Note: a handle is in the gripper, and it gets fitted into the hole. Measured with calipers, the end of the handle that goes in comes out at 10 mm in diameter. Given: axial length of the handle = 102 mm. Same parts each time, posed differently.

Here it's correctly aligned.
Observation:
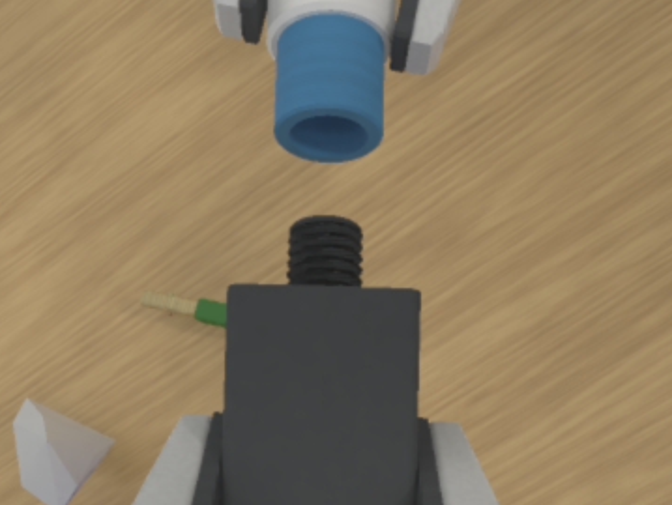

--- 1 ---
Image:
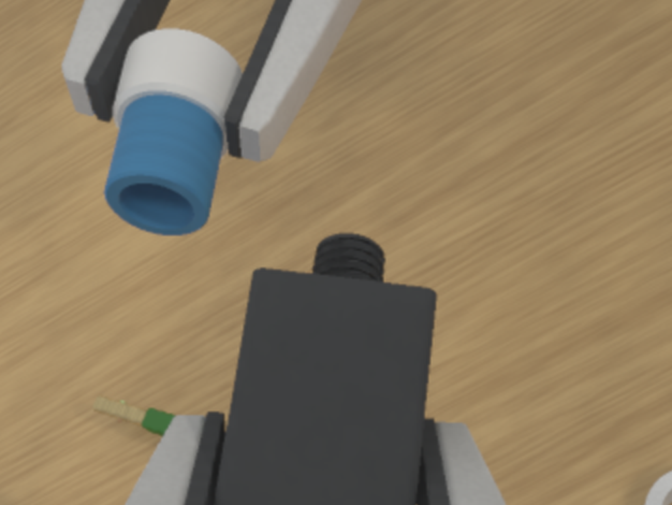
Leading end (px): (350, 253)
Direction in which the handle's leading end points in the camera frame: [0.12, -0.90, 0.42]
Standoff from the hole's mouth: 3 mm

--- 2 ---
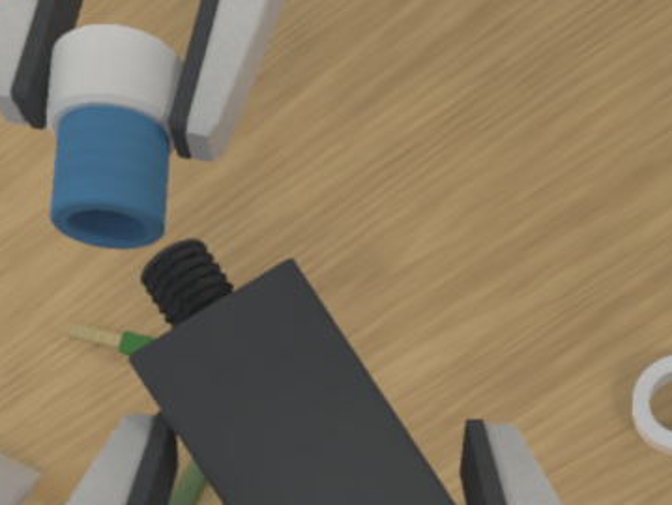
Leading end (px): (171, 261)
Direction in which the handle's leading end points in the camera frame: [-0.55, -0.82, 0.16]
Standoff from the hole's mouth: 4 mm
